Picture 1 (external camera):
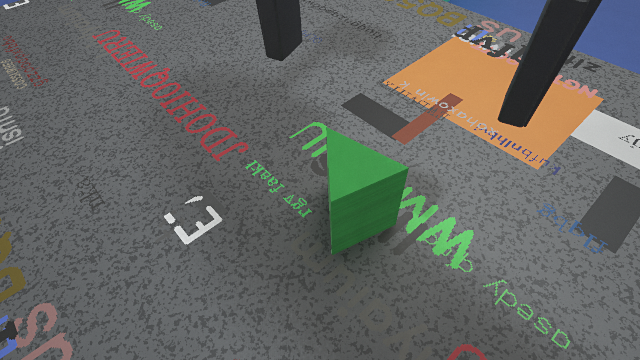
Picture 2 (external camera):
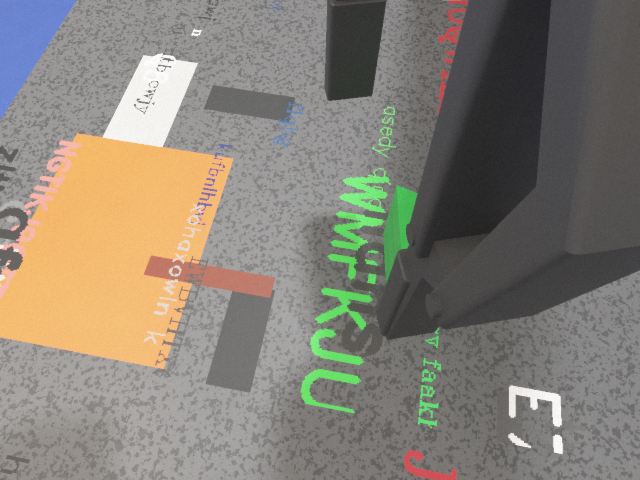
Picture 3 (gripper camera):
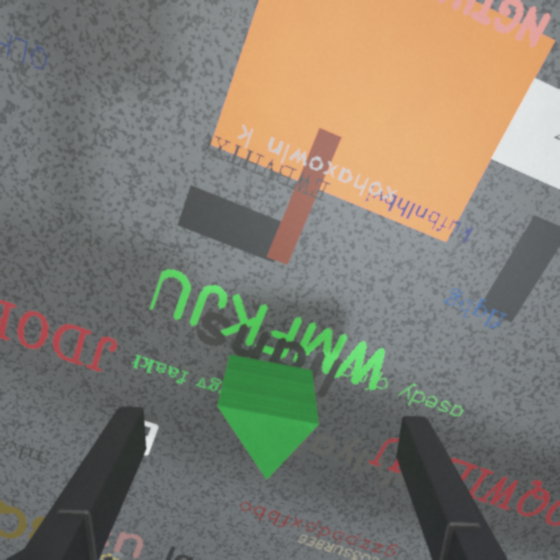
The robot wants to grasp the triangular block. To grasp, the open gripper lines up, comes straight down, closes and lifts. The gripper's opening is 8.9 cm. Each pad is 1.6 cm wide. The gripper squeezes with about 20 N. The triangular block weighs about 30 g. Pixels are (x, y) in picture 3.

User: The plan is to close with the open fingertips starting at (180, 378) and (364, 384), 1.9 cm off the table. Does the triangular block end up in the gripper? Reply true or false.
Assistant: true
